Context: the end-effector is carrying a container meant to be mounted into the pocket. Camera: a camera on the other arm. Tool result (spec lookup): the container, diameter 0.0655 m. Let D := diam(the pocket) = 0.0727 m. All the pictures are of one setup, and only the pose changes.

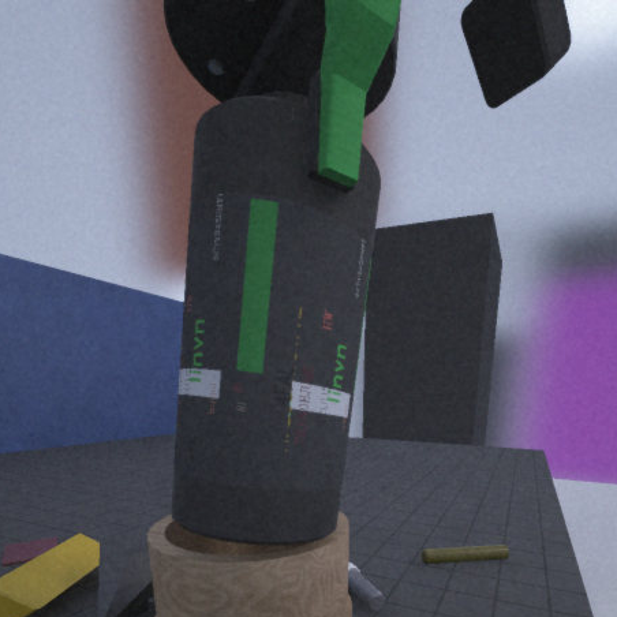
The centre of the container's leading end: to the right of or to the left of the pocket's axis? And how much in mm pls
1.6 mm right
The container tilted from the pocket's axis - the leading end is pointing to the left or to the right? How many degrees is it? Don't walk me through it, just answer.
8° left
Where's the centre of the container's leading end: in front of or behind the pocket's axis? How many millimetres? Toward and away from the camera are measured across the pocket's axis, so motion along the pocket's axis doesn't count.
13.2 mm in front
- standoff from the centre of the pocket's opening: 4.6 mm

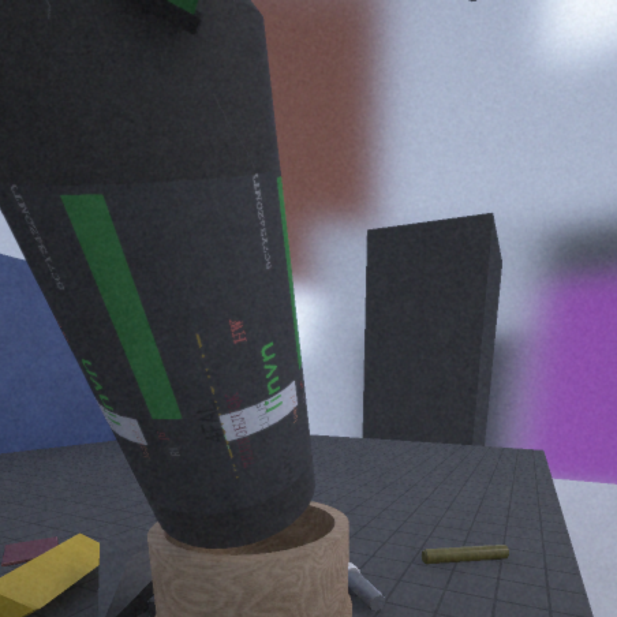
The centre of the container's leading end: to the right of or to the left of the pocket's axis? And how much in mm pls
5.7 mm left
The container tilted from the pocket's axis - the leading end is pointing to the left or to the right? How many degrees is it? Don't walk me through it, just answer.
9° right
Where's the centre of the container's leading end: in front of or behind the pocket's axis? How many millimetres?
3.8 mm in front
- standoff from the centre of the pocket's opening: 15.3 mm

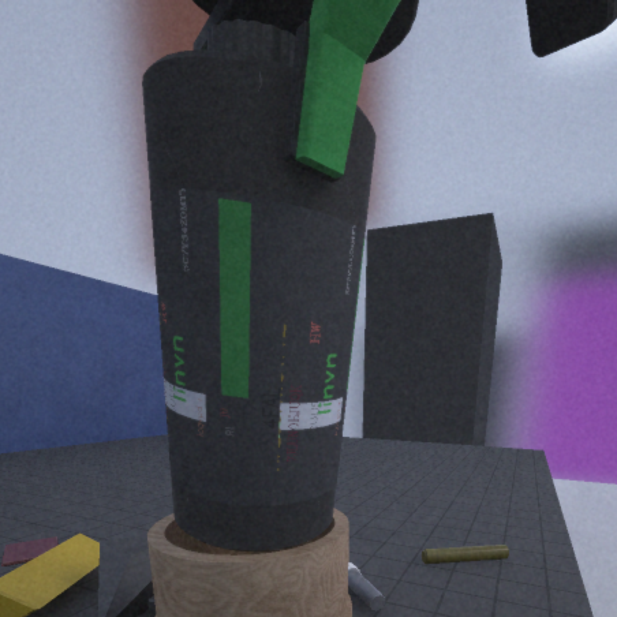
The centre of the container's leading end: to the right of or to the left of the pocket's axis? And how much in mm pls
1.6 mm right
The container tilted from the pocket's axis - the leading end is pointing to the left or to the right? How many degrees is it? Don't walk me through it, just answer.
3° left
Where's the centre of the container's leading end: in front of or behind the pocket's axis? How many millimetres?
5.1 mm in front
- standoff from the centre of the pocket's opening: 6.5 mm

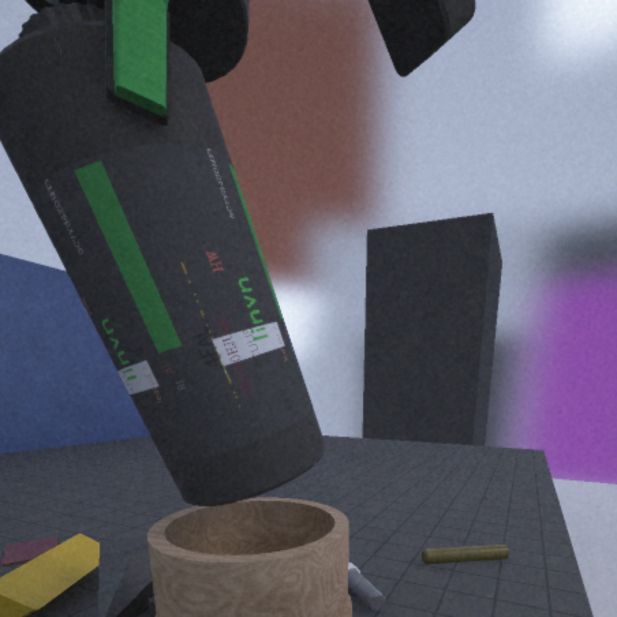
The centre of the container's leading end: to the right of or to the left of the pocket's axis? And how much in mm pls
2.6 mm right
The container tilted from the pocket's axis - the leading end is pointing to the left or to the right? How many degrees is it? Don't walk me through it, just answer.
19° right
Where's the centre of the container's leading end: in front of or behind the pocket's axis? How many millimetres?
5.2 mm behind
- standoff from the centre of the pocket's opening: 21.9 mm

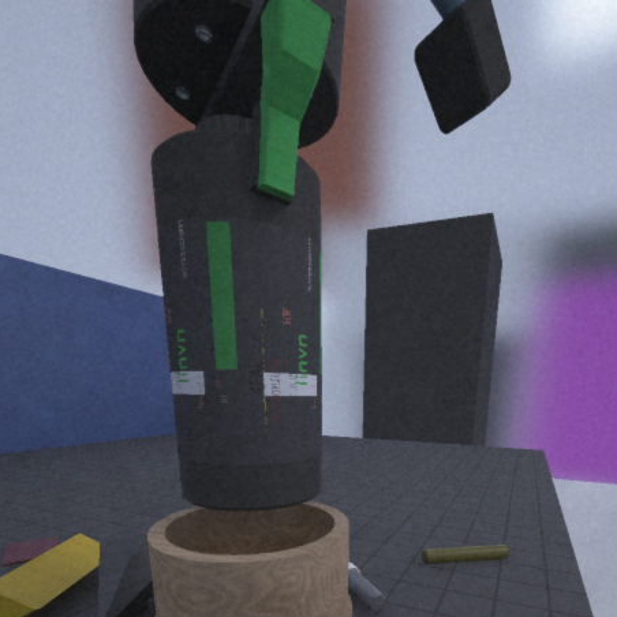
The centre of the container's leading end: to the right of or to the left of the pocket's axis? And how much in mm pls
1.2 mm right
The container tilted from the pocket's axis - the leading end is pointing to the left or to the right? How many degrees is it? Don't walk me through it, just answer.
0°
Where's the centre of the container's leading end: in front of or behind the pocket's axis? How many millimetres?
19.9 mm behind
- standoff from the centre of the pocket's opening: 8.6 mm
